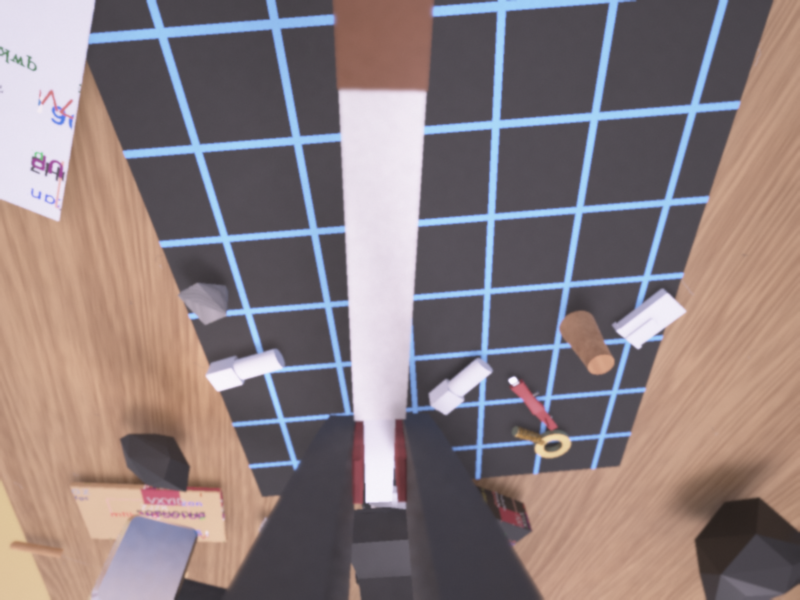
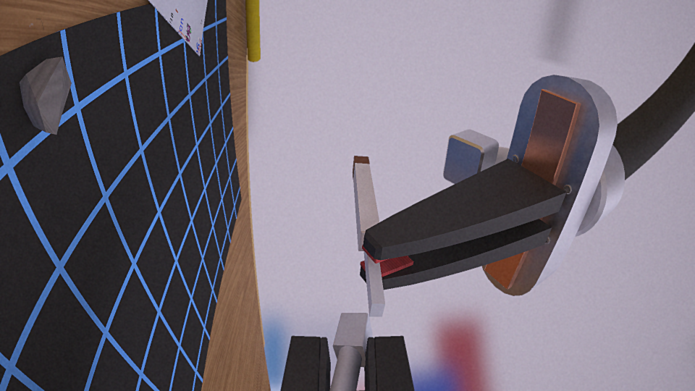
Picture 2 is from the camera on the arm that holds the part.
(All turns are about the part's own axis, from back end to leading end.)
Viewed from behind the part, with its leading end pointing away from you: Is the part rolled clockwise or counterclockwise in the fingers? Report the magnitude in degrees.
Counterclockwise, 9 degrees
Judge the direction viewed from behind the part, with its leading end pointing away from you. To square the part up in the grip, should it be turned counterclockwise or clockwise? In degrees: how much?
Clockwise, 9 degrees
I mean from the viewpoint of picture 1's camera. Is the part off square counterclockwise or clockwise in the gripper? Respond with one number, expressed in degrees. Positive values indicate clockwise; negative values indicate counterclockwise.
9
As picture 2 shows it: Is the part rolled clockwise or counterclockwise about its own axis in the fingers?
Counterclockwise
